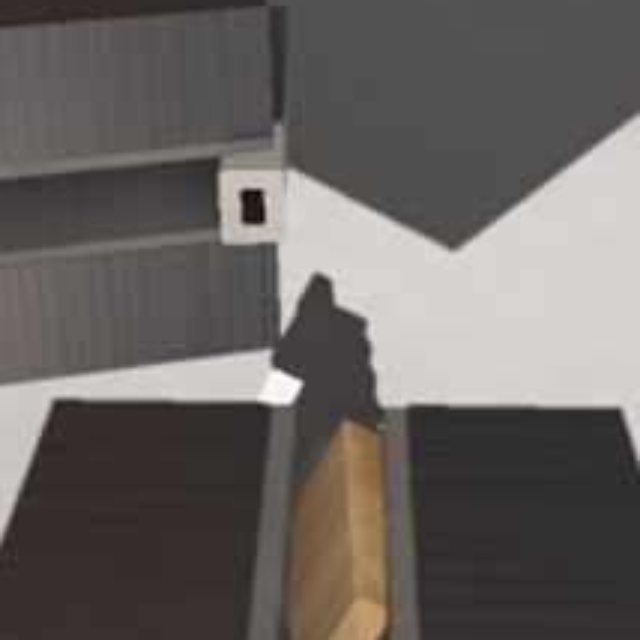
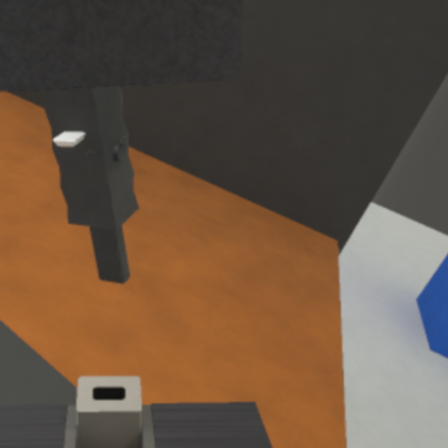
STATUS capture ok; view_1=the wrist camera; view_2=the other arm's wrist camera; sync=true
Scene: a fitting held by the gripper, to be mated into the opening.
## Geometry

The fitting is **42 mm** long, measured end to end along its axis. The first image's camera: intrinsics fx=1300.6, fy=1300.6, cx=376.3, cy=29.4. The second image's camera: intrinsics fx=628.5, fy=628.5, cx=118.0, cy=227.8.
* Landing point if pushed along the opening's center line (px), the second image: (115, 363)
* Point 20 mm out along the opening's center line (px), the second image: (107, 247)
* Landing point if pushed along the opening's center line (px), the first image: (312, 212)
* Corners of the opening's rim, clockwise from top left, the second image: (92, 386), (125, 386), (126, 400), (92, 400)
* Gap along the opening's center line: 13 mm

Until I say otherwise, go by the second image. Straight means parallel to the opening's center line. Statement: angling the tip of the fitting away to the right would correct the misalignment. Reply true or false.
false

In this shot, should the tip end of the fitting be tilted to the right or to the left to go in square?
It should be tilted to the left.

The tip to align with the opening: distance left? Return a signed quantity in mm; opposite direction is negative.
1

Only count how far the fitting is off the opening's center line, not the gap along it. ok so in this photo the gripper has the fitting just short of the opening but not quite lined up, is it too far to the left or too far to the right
too far to the right
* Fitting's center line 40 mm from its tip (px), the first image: (343, 624)

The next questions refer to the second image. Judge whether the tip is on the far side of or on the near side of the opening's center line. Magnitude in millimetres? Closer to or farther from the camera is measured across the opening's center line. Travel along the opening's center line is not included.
Far side, 5 mm
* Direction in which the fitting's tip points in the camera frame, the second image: [0.15, 0.88, 0.45]
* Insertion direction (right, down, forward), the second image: [0.00, 0.88, 0.48]

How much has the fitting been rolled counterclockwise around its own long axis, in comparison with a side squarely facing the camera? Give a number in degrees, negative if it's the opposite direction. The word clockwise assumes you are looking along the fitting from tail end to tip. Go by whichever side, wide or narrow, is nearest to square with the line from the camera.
-34

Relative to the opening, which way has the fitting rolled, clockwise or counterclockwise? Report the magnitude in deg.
Clockwise, 29°

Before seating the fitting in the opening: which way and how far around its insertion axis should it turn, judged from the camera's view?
counterclockwise 29°
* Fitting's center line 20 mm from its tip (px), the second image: (85, 113)

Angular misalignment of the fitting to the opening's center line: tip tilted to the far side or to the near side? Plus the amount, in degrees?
Near side, 1°
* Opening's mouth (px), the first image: (252, 207)
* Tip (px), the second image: (114, 278)
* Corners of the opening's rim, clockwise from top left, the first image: (239, 188), (264, 187), (266, 225), (241, 226)
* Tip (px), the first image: (314, 292)

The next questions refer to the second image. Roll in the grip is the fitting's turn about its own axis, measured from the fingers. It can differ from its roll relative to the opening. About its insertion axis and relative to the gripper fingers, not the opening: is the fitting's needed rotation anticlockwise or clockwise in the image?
anticlockwise

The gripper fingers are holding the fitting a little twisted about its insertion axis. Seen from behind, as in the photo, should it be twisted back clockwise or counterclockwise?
Counterclockwise
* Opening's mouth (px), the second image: (109, 393)
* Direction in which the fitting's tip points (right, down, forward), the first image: [-0.08, -0.24, 0.97]
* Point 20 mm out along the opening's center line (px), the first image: (245, 339)

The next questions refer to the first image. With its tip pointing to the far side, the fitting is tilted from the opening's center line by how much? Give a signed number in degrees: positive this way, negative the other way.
8

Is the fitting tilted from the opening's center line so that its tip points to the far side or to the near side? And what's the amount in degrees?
Far side, 8°

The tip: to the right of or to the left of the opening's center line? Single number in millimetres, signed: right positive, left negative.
5
